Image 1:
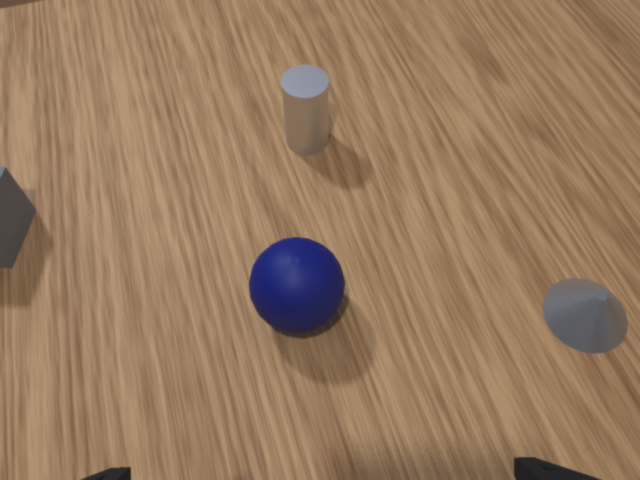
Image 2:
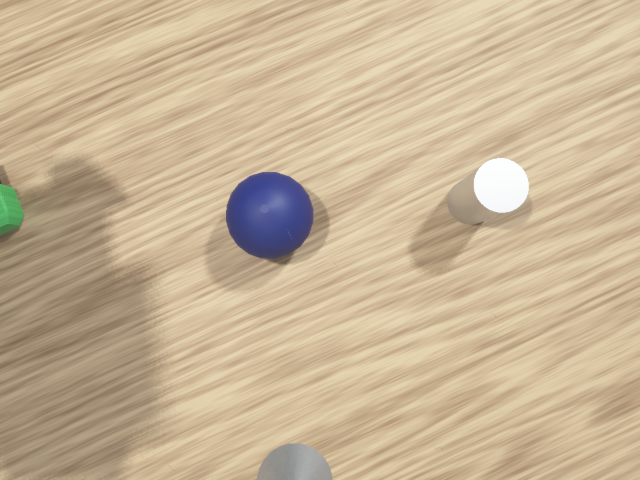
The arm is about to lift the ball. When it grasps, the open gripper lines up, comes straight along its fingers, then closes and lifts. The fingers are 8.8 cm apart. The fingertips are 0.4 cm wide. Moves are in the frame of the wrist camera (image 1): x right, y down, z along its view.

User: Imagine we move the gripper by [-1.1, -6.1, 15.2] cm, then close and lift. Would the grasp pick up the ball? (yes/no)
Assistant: no

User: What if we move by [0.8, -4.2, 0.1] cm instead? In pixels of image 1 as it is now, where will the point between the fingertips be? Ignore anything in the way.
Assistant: [359, 287]
